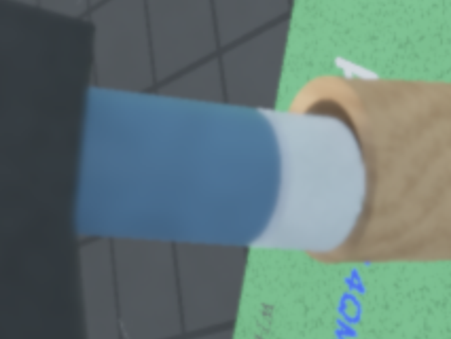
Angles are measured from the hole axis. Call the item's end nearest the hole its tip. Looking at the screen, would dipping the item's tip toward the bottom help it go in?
No
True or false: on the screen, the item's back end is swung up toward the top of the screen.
True
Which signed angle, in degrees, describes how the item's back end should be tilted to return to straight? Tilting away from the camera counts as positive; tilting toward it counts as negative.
+3°
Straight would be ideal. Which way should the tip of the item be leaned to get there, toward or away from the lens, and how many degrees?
Toward the lens, 3°
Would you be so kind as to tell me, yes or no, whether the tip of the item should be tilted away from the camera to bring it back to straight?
No
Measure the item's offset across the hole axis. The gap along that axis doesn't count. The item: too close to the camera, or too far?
Too close
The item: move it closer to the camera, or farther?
Farther
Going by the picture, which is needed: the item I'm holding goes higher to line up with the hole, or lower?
higher
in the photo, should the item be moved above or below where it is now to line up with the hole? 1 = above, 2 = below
1
